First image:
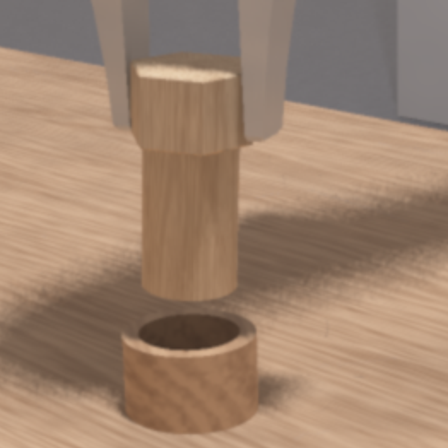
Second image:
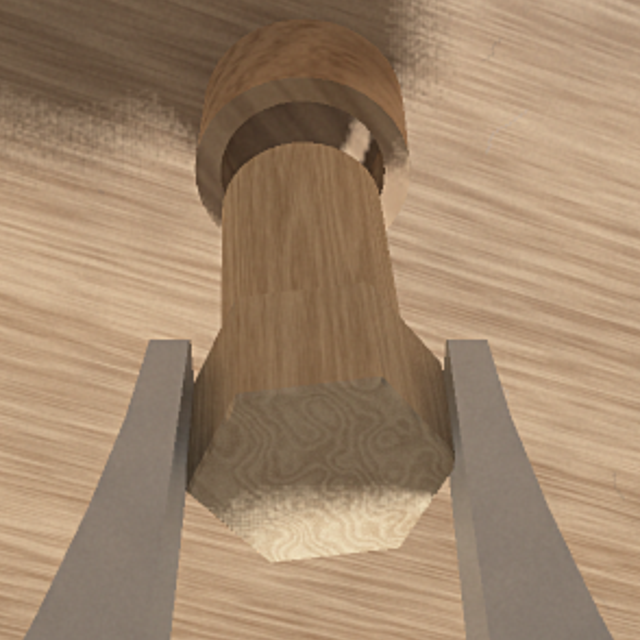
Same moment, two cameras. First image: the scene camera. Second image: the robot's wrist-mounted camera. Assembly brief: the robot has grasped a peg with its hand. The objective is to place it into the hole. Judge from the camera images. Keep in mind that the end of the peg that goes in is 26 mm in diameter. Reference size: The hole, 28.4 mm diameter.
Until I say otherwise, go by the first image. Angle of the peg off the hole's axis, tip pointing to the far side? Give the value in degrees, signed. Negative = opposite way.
1

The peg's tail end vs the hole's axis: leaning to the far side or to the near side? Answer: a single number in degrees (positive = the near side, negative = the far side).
1

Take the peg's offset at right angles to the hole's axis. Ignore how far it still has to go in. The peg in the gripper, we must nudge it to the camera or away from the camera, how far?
To the camera, 1 mm.

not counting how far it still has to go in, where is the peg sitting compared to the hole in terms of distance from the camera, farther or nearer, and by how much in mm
farther, 1 mm

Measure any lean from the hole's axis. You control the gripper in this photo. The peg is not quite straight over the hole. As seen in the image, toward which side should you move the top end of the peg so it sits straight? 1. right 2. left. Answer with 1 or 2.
2
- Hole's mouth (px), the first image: [189, 331]
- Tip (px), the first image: [189, 283]
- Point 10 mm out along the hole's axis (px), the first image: [187, 297]
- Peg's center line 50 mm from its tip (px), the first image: [191, 107]
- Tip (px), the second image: [302, 212]
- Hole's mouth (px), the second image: [302, 175]
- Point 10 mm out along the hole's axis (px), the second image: [302, 206]
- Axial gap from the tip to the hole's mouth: 14 mm
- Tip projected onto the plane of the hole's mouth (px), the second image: [302, 169]
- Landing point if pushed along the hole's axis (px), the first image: [191, 330]

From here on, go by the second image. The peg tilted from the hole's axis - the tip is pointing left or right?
Left

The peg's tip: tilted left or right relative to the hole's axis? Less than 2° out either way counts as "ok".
Left
